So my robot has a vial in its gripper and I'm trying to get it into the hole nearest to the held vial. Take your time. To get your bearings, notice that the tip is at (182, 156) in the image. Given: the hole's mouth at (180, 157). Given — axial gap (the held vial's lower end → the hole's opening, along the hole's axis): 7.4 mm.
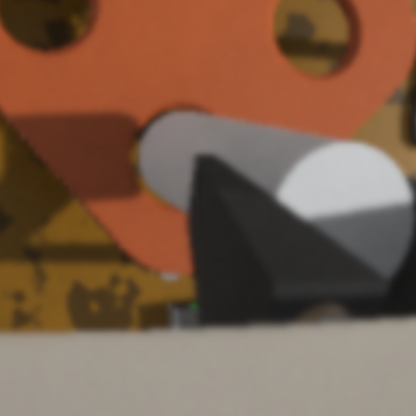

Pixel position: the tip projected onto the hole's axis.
(190, 157)
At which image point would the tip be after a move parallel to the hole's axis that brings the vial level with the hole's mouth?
(172, 156)
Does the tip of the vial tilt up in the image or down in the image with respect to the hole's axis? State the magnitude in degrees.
6° up
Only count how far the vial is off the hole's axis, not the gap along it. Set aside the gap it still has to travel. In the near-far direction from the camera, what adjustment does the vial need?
Move it farther from the camera.
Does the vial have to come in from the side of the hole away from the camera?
No
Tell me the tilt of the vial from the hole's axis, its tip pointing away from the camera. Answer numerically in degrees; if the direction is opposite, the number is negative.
1
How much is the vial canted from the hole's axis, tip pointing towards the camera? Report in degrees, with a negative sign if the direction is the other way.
-1
